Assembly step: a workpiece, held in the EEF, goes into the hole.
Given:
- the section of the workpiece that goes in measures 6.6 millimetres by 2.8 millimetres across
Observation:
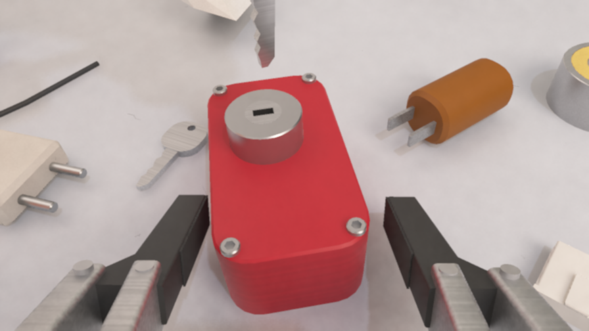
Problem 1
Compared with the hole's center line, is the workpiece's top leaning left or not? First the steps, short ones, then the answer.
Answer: Lower end at [263, 64]
10 mm back along its center line: [262, 36]
If it were straight, that would be at [259, 35]
The difference has a component of 2.8 px right
At about 3.43 px/mm, that's 2.8 / 3.43 = 0.8 mm
Its top leans asin(0.8 / 10) = 5° that way, so its lower end points left
Final answer: no
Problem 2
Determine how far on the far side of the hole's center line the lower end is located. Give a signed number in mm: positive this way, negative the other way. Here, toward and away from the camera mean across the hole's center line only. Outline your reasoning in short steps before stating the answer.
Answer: Lower end at [263, 64], hole at [263, 112]
Gap along the axis ≈ 18.2 mm
Pushed straight in, it lands at [268, 110]
Its miss has a component of 0.5 px away from the camera
Scale that way ≈ 1.86 px/mm
Offset = 0.5 / 1.86 = 0.3 mm
Final answer: +0.3
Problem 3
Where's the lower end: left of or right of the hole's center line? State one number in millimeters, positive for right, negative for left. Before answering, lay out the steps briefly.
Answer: Lower end at [263, 64], hole at [263, 112]
Gap along the axis ≈ 18.2 mm
Pushed straight in, it lands at [268, 110]
Its miss has a component of 5.6 px right
Scale that way ≈ 2.95 px/mm
Offset = 5.6 / 2.95 = 1.9 mm
Final answer: +1.9
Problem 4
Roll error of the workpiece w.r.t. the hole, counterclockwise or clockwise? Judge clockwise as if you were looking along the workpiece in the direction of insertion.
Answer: counterclockwise
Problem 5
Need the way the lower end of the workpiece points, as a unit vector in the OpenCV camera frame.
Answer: [-0.04, 0.66, 0.75]
